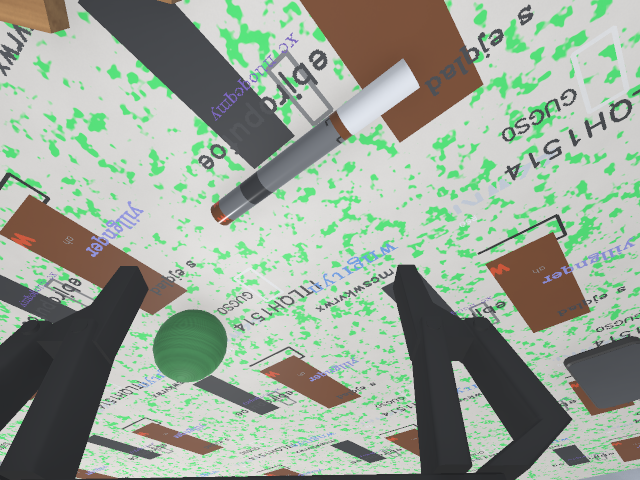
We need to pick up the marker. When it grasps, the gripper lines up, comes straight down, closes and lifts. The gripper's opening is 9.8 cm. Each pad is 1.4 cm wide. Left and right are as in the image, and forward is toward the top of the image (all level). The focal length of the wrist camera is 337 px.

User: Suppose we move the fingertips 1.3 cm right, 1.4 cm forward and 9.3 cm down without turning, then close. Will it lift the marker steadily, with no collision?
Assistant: Yes
